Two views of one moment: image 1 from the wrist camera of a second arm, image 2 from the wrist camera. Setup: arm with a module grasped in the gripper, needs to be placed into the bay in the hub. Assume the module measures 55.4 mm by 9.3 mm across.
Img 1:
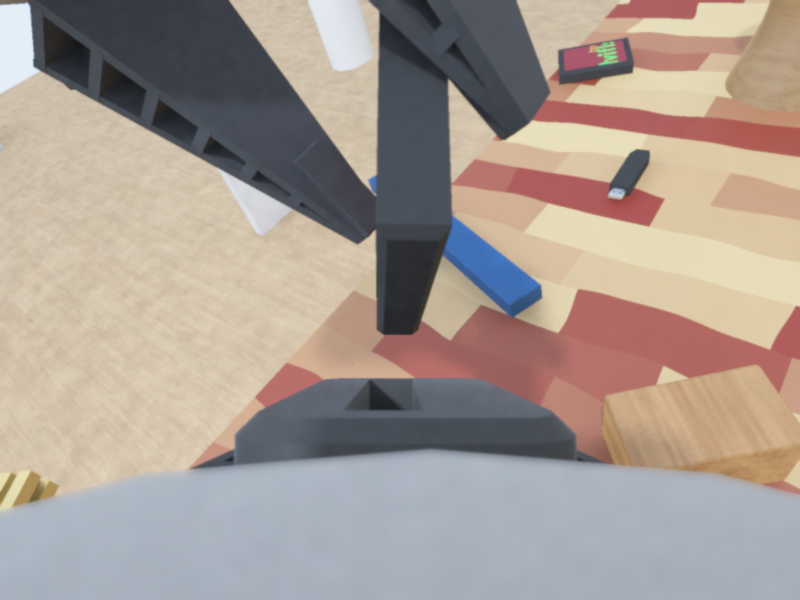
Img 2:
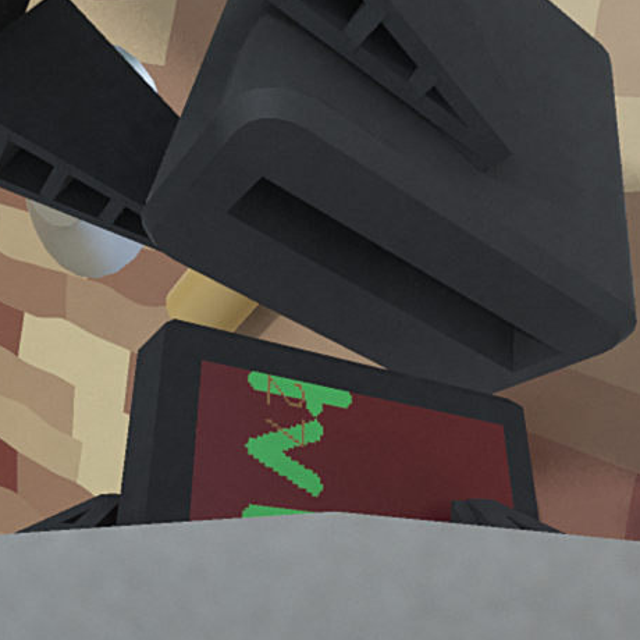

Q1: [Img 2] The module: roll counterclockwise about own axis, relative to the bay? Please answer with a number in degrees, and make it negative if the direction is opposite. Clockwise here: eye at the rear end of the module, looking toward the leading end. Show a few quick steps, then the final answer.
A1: Across its leading end, its midline runs from (164, 328) to (491, 404)
Matched to the bay, that would run from (167, 324) to (486, 406)
So it's rolled about 2° counterclockwise
Answer: 2
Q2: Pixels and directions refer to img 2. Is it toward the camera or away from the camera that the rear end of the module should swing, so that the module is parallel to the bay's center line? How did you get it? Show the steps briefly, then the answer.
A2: If it were straight, the module would be seen about 62° from end-on
It's seen about 69° from end-on
Its rear end leans 69 - 62 = 7° away from the camera, so its leading end points toward the camera
Answer: Toward
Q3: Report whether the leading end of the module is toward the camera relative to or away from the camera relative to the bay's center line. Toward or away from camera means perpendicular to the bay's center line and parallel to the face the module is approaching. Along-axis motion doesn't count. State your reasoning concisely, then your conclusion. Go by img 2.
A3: Img 2: leading end at (347, 370), bay at (404, 287)
Img 1: leading end at (403, 301), bay at (387, 390)
Let g be the gap along the axis, d the offset away from img 2's camera, and s the offset to the right in img 2
s ≈ -6.3 mm
In img 2 it looks 12.0 mm out along the axis: 0.82 g + 0.58 d + 0.02 s = 12.0
In img 1 it looks 2.6 mm across the axis (right is positive): 0.84 d - 0.55 s = 2.6
Solving: g = 15.5 mm, d = -1.0 mm
Answer: Toward
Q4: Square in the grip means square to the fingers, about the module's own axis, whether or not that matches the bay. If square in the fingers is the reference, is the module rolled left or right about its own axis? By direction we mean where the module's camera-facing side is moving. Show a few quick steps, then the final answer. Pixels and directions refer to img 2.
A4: Across its leading end, its midline runs from (164, 328) to (491, 404)
Square in the fingers, that would run from (153, 368) to (542, 373)
So it's rolled about 30° right
Answer: Right
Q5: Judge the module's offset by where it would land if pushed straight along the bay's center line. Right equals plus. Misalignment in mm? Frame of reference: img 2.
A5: -6.3 mm
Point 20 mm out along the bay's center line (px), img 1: (388, 280)
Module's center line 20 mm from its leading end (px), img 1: (403, 196)
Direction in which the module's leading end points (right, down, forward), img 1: [0.00, 0.96, -0.29]
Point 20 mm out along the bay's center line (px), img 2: (389, 410)
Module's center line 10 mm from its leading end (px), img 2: (349, 443)
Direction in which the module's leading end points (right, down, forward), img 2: [0.01, -0.89, 0.46]
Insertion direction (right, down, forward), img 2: [0.19, -0.81, 0.55]
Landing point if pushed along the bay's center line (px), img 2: (362, 277)
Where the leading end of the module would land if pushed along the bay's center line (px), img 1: (403, 393)
